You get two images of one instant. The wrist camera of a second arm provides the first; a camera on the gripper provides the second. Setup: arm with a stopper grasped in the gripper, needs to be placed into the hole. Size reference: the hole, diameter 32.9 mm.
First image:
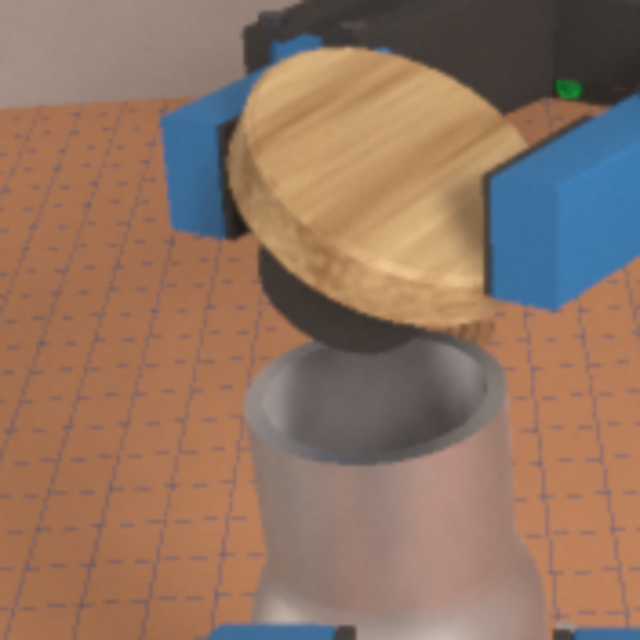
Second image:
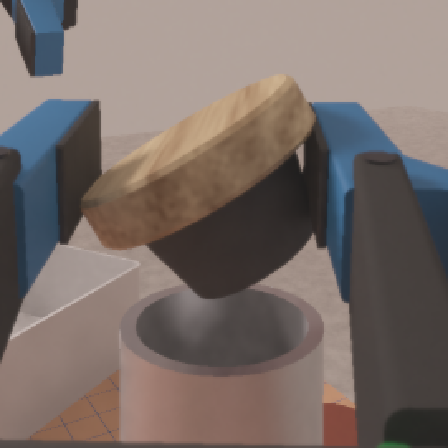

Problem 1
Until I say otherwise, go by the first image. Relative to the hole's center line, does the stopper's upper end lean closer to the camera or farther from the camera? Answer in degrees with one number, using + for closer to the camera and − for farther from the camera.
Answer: 19
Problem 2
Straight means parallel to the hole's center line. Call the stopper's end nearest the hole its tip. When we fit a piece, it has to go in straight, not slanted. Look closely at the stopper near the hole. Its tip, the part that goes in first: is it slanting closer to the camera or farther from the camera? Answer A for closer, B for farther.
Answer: B
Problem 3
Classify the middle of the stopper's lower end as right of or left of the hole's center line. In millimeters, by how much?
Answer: Left, 3 mm
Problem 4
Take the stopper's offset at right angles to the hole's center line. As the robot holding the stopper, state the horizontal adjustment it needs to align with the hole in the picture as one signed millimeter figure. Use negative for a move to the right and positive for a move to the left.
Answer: -3 mm
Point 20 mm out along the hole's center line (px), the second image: x=222, y=219
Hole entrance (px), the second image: x=222, y=322
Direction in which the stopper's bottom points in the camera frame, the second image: [0.50, 0.86, 0.05]
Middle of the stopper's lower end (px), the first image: x=342, y=286
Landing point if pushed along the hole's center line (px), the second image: x=255, y=330
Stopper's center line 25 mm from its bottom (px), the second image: x=187, y=139
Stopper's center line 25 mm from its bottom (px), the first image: x=404, y=163
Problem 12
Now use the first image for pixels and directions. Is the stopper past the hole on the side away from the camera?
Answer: Yes
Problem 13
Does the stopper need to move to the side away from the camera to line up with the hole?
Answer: No
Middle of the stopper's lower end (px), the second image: x=255, y=254
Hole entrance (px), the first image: x=375, y=391
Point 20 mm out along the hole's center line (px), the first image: x=362, y=270
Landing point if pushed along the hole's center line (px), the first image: x=352, y=372
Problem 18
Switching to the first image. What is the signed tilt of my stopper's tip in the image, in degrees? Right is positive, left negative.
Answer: -24°
